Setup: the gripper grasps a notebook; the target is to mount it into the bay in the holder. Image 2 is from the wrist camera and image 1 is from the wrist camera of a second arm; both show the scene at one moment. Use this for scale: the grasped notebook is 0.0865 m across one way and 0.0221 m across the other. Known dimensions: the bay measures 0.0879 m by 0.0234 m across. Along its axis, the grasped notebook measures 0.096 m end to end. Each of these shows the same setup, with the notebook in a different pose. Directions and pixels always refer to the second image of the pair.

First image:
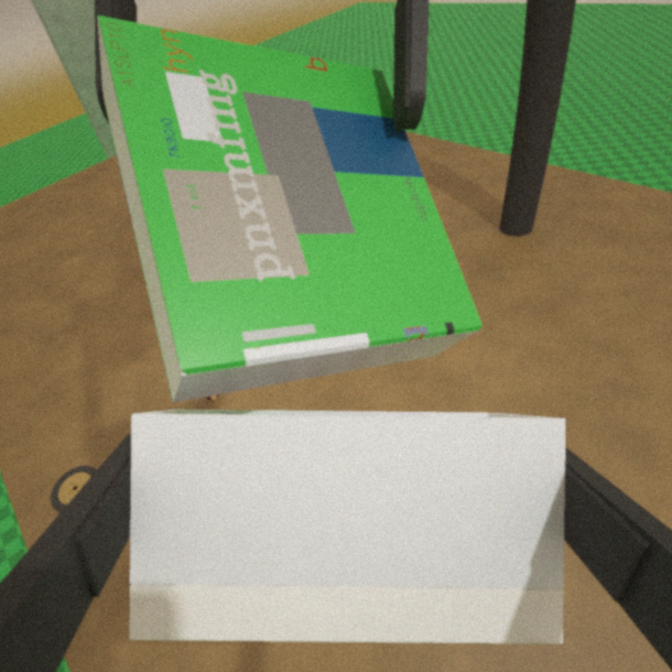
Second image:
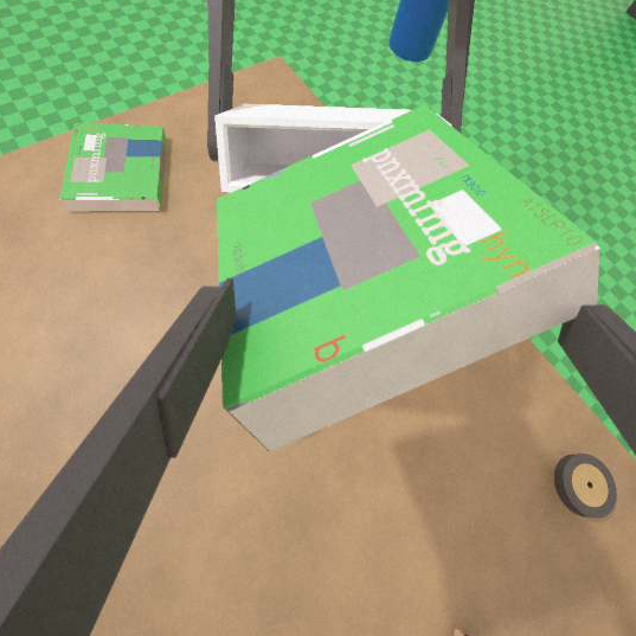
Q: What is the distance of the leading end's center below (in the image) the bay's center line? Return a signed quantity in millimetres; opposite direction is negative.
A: 3.1
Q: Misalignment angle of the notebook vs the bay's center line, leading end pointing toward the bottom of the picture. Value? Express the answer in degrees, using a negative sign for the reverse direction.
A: -12
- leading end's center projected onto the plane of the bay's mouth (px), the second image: (331, 167)

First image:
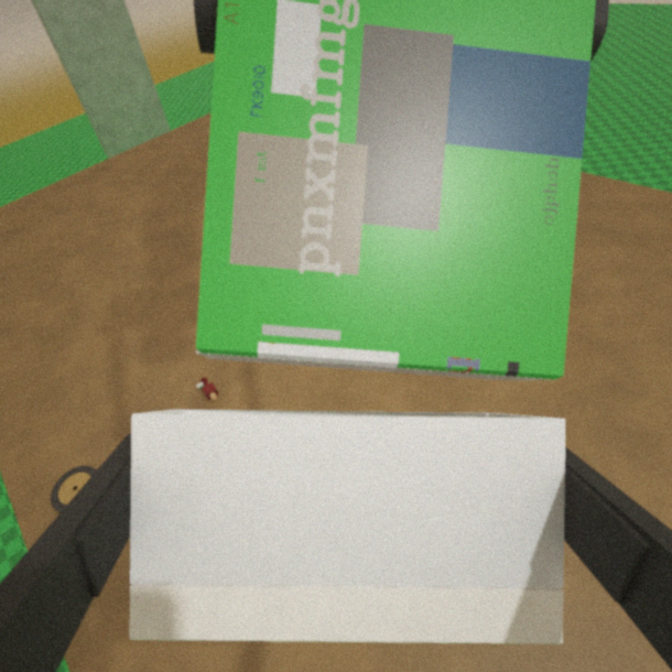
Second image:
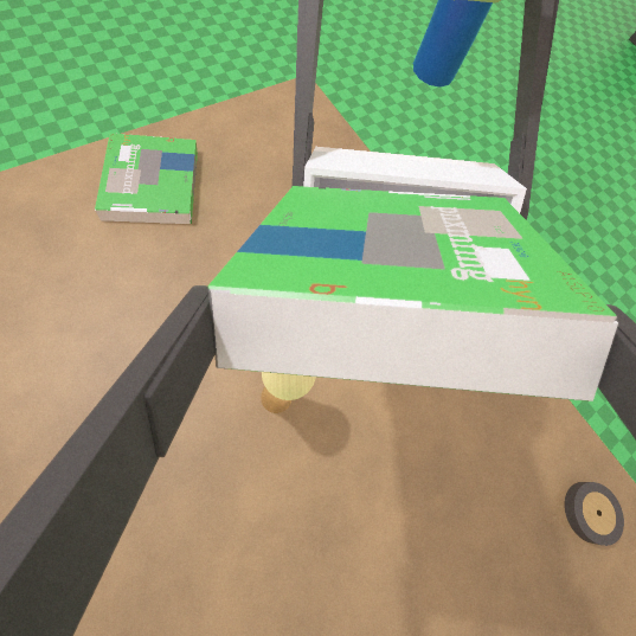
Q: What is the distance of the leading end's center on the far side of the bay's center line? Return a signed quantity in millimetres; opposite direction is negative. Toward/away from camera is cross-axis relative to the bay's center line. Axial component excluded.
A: -4.4
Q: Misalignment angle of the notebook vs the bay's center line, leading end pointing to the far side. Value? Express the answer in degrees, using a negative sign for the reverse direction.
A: 2
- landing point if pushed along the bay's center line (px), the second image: (392, 208)

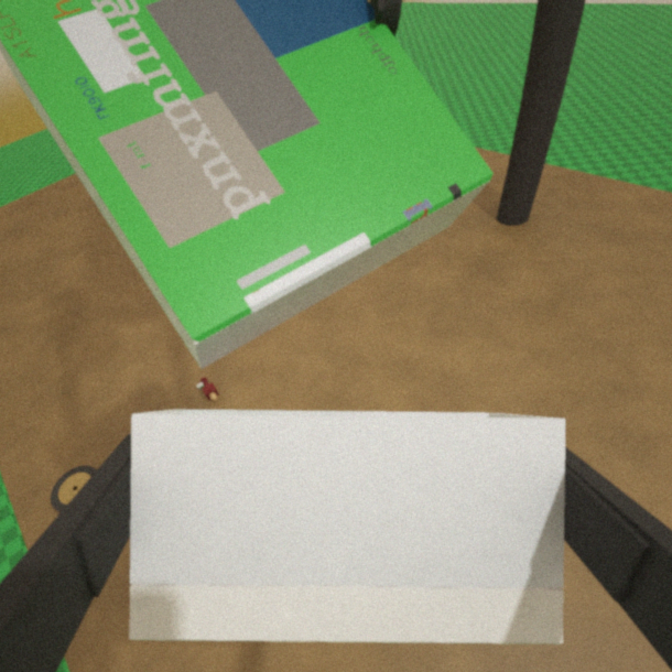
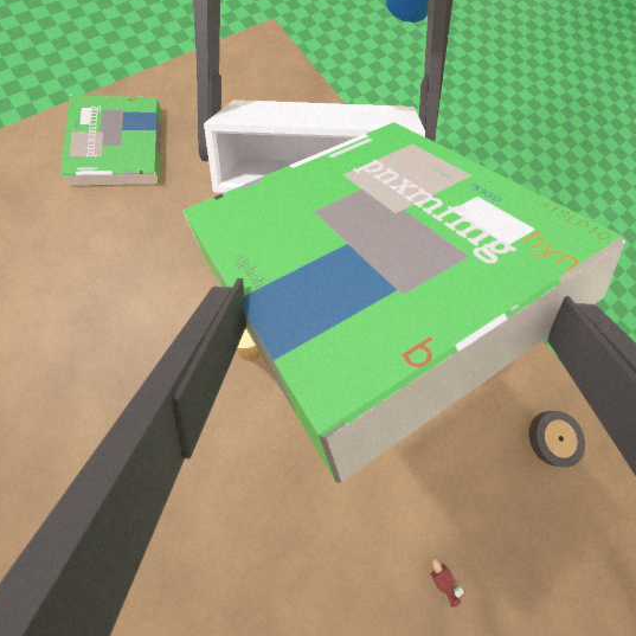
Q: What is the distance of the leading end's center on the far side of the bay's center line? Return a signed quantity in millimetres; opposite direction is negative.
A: -2.6
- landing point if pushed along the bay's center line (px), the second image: (311, 156)
